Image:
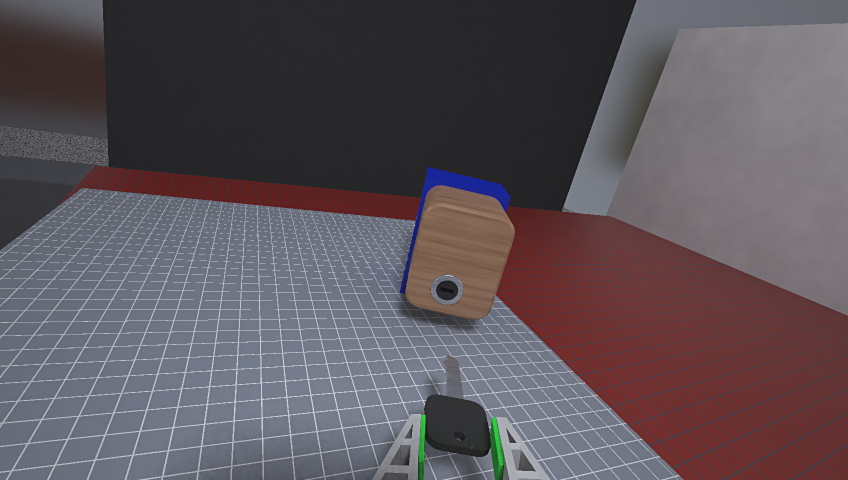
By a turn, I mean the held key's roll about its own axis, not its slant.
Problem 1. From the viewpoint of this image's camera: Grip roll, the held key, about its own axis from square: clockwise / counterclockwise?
clockwise
